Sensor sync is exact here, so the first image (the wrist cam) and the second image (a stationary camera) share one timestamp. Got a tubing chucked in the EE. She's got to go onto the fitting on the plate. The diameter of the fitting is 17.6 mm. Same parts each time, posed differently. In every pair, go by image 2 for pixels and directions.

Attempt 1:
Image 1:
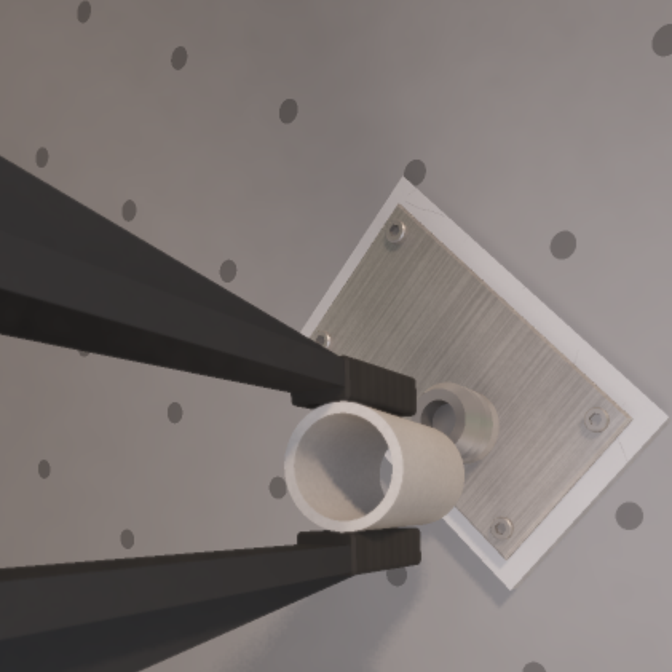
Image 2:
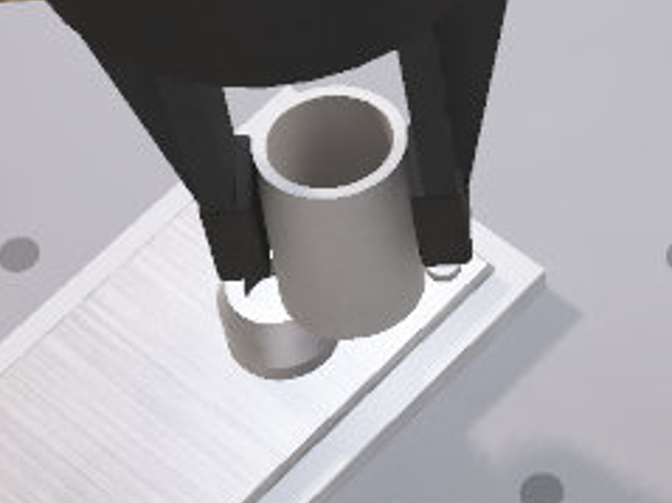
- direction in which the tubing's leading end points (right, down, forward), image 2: [0.02, 0.66, 0.75]

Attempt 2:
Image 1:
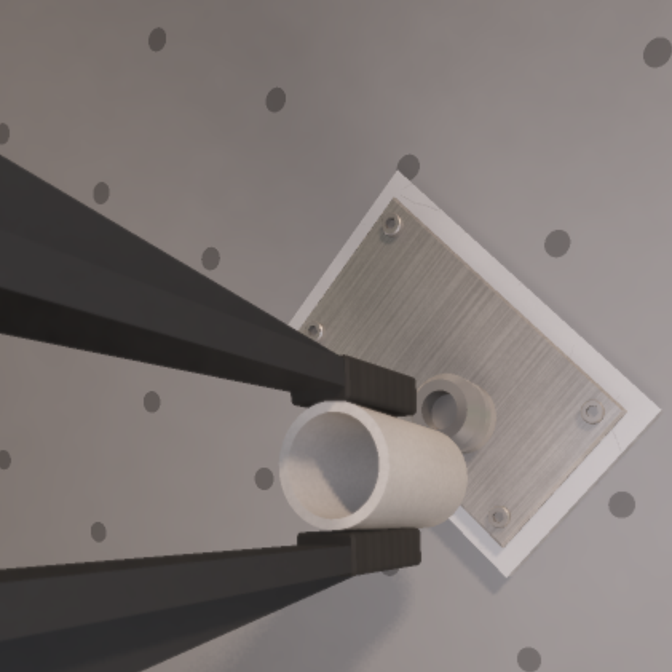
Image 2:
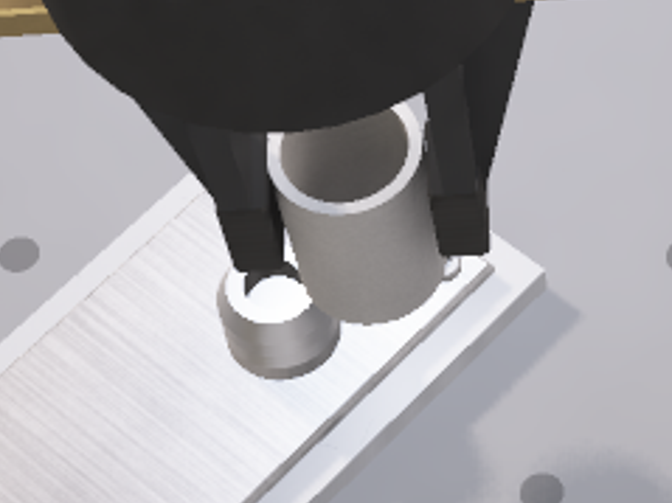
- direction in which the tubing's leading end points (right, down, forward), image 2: [0.04, 0.51, 0.86]
